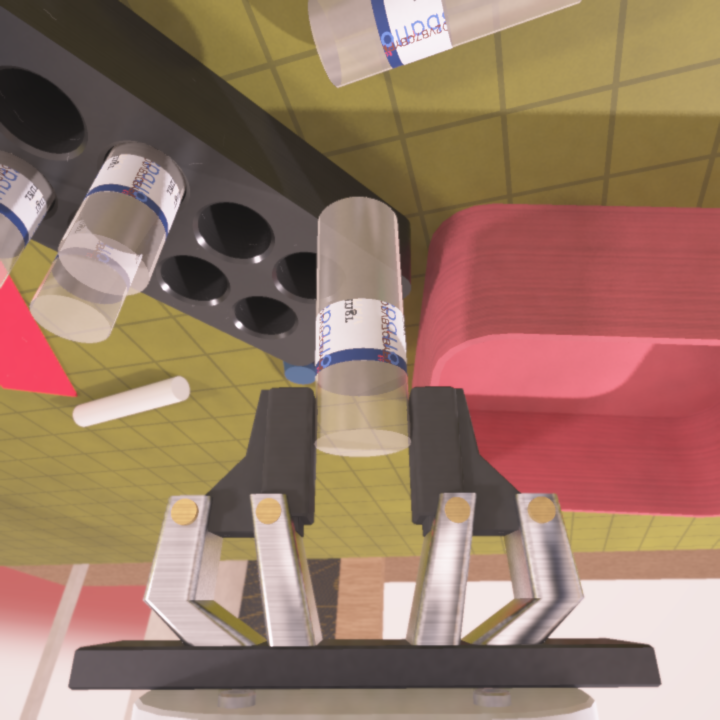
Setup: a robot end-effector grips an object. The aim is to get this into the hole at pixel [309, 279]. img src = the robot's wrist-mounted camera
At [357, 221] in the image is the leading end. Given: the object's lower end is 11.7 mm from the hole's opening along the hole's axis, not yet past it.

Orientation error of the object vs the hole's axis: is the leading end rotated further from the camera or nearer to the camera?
Nearer
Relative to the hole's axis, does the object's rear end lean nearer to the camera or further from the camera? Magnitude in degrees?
Further, 9°
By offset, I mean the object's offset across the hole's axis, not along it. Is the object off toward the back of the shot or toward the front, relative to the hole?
Toward the front
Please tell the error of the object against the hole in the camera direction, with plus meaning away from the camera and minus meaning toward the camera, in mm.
-35.3 mm
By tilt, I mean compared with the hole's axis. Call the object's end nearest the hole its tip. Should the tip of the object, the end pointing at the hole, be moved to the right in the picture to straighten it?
Yes
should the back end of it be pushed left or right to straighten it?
left
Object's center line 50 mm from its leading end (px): [362, 411]
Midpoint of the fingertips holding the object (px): [362, 398]
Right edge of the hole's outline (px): [342, 283]
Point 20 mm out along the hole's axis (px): [302, 328]
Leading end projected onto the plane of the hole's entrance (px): [359, 192]
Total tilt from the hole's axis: 11°
